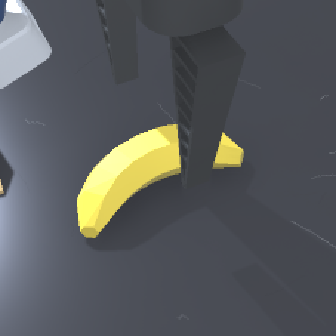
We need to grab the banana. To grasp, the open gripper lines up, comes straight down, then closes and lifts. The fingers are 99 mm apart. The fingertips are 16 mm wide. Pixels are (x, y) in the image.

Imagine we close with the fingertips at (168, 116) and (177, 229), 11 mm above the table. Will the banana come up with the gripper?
Yes
